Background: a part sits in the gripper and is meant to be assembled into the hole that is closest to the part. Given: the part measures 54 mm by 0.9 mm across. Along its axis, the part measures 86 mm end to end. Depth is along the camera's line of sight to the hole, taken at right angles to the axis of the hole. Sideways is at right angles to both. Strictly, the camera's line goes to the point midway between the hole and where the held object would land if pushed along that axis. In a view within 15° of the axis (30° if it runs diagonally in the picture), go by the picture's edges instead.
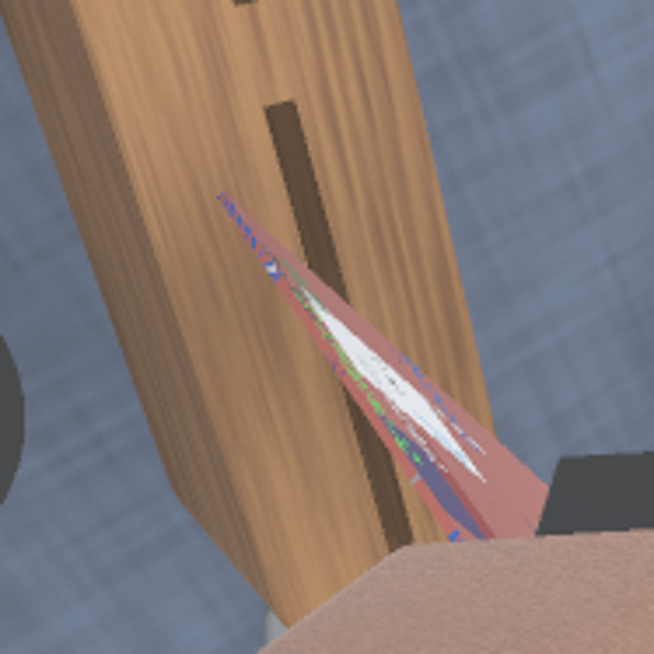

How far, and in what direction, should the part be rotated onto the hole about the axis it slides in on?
30 degrees clockwise
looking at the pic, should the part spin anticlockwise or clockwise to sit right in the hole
clockwise
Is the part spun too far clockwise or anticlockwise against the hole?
anticlockwise
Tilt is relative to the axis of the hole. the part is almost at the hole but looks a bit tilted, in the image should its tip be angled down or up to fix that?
its tip should be angled down.
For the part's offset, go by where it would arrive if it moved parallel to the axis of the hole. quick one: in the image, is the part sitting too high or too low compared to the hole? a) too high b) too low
a
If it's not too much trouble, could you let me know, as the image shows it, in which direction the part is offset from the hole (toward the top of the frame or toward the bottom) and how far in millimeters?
Toward the top of the frame, 3.6 mm
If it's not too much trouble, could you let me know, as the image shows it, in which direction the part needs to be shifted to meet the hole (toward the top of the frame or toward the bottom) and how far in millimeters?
Toward the bottom of the frame, 3.6 mm
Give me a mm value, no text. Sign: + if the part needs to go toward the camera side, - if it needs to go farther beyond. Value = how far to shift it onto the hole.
4.0
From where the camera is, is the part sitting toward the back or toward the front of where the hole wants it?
back
